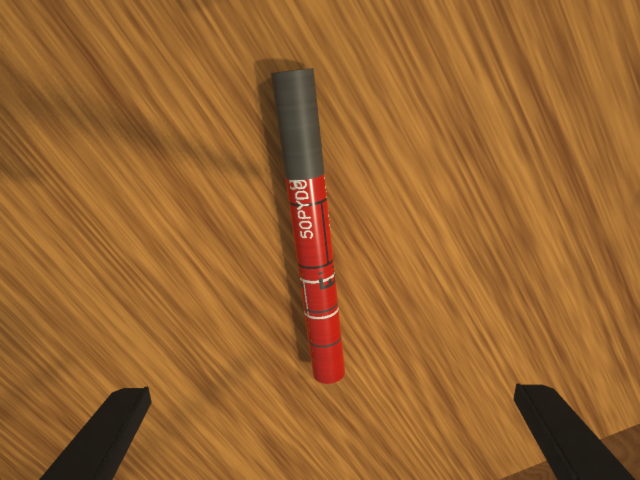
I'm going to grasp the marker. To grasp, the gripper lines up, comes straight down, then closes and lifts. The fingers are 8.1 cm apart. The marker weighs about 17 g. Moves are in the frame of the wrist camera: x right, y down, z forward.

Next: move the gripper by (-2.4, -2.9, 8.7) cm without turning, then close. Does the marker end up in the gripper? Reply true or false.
false
